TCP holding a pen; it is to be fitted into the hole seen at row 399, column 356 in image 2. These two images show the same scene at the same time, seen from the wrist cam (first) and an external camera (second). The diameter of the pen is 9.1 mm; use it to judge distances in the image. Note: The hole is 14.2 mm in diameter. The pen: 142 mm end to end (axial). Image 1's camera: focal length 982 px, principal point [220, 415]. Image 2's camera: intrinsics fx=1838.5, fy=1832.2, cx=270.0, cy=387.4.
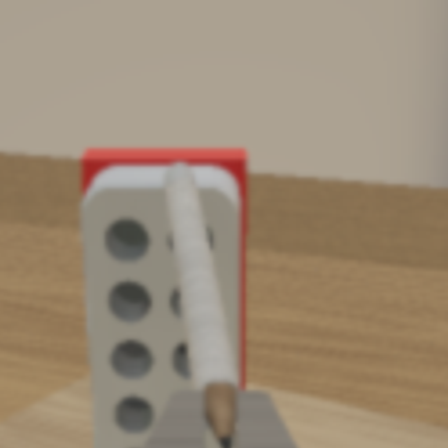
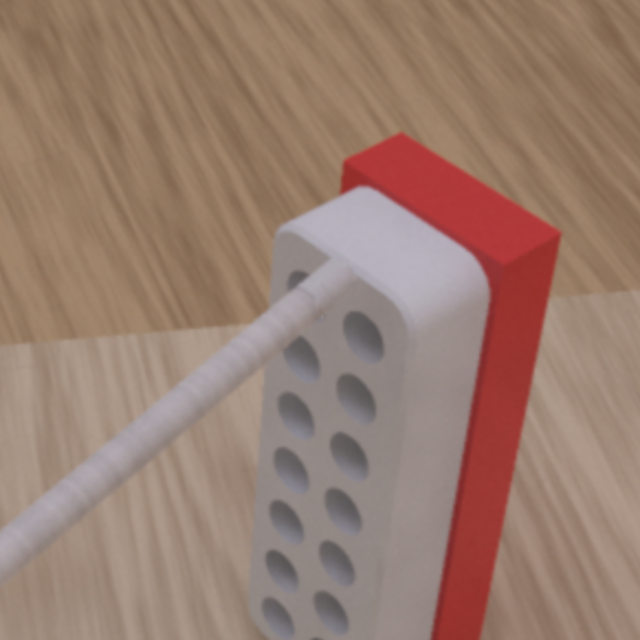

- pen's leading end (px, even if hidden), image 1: [179, 177]
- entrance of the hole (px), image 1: [191, 302]
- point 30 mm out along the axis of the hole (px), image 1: [189, 334]
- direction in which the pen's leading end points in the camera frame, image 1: [-0.10, -0.55, 0.83]
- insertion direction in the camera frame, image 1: [0.00, -0.42, 0.91]
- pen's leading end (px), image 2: [344, 272]
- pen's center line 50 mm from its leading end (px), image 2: [197, 395]
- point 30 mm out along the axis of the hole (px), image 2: [267, 451]
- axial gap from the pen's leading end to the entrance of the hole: 5.8 mm
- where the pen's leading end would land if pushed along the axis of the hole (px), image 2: [361, 263]
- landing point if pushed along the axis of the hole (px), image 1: [179, 173]
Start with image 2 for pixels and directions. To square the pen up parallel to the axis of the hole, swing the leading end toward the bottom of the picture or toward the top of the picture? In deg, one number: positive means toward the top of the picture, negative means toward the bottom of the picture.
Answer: -10
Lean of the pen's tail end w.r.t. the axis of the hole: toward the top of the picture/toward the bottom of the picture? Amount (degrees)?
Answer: down, 10°
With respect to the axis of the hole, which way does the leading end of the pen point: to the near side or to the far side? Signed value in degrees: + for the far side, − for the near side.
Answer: -3
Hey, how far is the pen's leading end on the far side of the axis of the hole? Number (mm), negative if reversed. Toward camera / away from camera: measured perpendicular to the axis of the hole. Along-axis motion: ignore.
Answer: -30.0
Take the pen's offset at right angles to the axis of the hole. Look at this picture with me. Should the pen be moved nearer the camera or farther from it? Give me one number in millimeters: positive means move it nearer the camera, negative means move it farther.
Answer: -30.0 mm
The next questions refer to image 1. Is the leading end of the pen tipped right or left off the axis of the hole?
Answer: left
